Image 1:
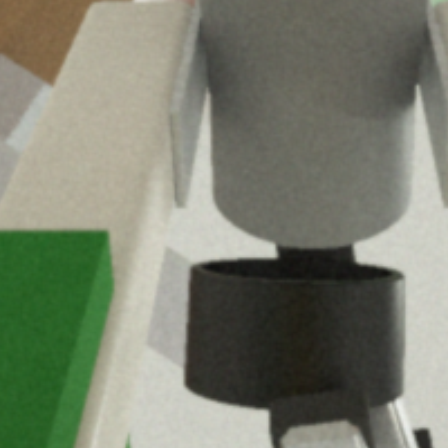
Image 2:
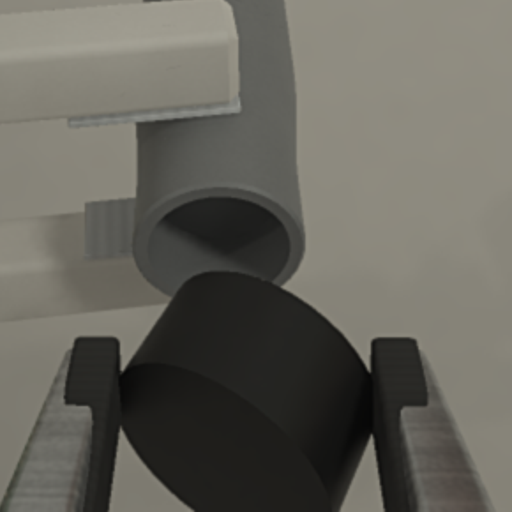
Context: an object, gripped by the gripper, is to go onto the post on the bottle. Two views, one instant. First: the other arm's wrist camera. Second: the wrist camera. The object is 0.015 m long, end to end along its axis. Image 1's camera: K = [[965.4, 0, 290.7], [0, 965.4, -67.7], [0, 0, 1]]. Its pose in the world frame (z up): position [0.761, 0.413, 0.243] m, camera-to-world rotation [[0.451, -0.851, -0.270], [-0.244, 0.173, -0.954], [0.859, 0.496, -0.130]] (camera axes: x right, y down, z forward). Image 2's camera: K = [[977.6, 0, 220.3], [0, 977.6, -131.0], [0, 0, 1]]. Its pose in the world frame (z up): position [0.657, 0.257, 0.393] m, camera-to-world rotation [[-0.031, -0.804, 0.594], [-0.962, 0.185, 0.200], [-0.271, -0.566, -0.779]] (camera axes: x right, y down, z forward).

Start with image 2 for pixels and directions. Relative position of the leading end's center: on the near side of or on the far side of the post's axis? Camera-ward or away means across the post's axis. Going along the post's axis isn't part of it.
Far side
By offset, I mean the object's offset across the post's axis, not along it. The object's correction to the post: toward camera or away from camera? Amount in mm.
Toward camera, 2 mm.
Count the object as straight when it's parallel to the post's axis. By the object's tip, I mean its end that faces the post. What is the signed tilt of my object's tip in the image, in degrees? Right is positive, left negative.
30°
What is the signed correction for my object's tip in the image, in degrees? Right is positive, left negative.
-30°
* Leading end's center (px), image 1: [297, 268]
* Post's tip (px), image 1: [311, 190]
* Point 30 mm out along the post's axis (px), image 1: [310, 377]
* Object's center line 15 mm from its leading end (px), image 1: [293, 381]
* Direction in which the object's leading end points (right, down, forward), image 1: [0.03, -0.97, 0.22]
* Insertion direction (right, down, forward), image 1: [0.00, -0.96, -0.29]
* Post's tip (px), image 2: [219, 249]
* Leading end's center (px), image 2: [272, 358]
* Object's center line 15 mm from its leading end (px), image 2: [218, 456]
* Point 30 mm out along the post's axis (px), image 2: [223, 444]
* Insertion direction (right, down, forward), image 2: [-0.02, -0.45, 0.89]
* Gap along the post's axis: 17 mm
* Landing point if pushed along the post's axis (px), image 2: [264, 257]
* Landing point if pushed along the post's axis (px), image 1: [297, 163]
